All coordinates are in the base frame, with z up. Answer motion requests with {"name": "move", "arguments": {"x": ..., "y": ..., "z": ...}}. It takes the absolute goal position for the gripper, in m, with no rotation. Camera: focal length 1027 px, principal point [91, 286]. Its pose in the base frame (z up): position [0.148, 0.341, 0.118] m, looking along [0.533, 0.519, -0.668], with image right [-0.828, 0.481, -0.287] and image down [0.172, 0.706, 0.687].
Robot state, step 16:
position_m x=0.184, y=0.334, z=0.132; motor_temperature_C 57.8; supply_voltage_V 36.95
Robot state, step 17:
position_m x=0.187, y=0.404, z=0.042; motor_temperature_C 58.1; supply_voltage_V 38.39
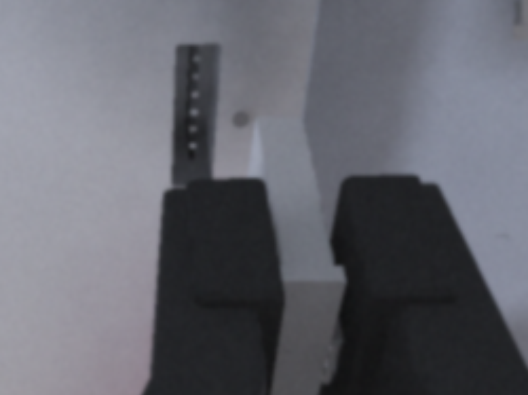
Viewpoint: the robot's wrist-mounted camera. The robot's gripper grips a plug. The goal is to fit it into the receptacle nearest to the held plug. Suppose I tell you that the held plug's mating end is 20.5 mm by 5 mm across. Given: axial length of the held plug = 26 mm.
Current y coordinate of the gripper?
0.404 m

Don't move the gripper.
{"name": "move", "arguments": {"x": 0.187, "y": 0.404, "z": 0.042}}
